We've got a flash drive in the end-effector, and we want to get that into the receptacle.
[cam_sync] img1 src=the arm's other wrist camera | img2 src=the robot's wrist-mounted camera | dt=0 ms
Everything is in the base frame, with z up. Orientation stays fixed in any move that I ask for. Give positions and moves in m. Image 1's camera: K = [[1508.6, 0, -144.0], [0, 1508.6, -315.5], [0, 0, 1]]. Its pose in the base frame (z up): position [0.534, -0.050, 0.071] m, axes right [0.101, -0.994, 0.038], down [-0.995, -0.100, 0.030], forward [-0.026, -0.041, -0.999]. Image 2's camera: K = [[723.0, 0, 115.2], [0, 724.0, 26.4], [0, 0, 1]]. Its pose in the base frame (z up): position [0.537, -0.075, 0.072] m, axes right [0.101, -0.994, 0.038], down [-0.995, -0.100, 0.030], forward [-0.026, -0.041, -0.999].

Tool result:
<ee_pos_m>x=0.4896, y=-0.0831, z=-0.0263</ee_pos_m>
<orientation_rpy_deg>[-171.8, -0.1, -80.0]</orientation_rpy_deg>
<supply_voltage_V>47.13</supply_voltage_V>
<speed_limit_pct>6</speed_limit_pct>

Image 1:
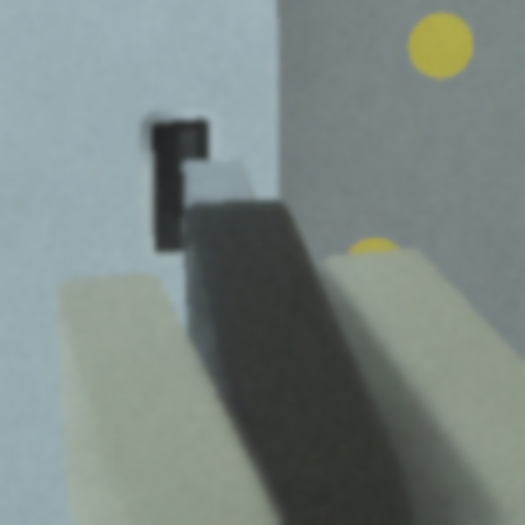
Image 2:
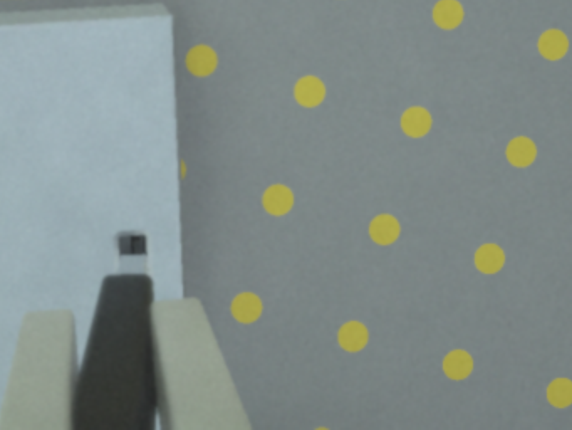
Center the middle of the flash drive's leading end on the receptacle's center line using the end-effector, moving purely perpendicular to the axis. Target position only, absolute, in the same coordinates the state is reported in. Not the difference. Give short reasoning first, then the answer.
Now at x=0.4896, y=-0.0831, z=-0.0263
Move by x=-0.0027, y=-0.0009, z=-0.0004
x: 0.4896 - 0.0027 = 0.4869
y: -0.0831 - 0.0009 = -0.0840
z: -0.0263 - 0.0004 = -0.0267
So: x=0.4869, y=-0.0840, z=-0.0267

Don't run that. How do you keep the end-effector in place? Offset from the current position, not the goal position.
x=0.0000, y=0.0000, z=0.0000
